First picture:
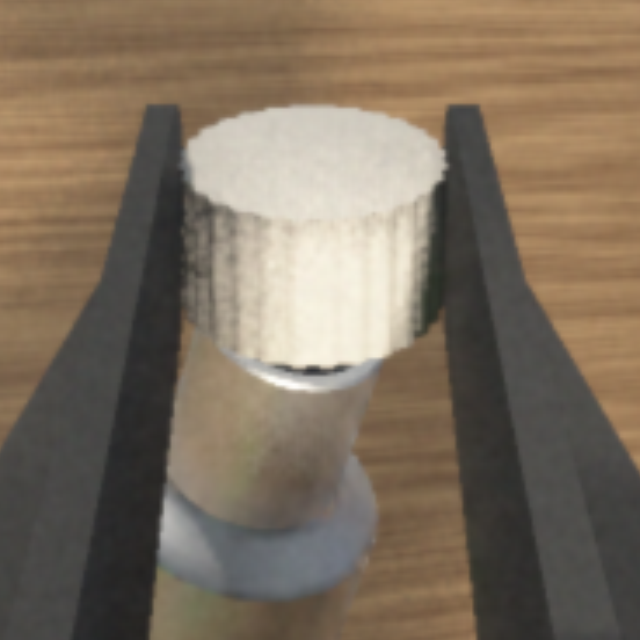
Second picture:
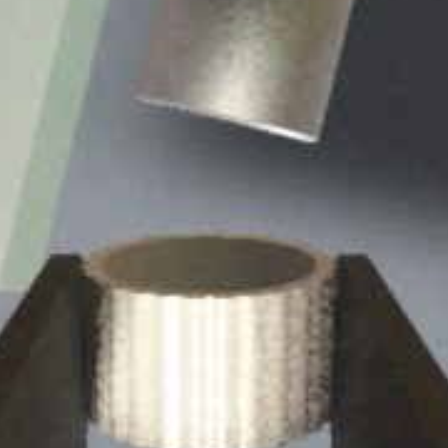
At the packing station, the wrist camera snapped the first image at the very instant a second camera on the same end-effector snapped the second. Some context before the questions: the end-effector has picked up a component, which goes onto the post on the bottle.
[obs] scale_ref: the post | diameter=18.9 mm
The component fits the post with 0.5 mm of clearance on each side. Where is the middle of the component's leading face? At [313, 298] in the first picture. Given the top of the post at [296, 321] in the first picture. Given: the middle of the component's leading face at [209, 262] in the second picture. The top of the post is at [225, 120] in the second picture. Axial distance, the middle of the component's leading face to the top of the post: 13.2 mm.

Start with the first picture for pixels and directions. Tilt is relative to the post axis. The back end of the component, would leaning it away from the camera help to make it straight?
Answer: No
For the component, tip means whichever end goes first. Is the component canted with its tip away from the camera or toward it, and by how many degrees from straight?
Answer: Tip toward the camera, 7°
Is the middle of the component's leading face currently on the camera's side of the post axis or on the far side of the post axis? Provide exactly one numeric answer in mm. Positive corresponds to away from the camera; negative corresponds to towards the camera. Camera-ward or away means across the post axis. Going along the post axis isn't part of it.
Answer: -12.6
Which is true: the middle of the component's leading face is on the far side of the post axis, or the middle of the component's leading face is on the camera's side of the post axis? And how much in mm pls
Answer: Camera's side, 12.6 mm
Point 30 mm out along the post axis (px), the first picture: [374, 73]
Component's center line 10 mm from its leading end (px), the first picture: [313, 198]
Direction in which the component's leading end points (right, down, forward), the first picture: [0.00, 0.92, 0.39]
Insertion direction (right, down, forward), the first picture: [-0.24, 0.82, 0.52]
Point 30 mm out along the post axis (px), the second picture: [153, 408]
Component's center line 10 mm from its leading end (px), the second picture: [209, 366]
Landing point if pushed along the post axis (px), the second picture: [244, 122]
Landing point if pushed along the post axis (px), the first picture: [278, 405]
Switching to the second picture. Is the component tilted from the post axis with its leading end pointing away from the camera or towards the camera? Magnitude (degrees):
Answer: Towards, 10°
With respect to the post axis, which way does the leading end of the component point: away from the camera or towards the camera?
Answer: Towards
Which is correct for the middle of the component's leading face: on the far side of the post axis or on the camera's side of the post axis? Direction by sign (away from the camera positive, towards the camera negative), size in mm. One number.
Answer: -12.5
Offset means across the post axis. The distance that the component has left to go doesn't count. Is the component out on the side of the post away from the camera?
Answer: No
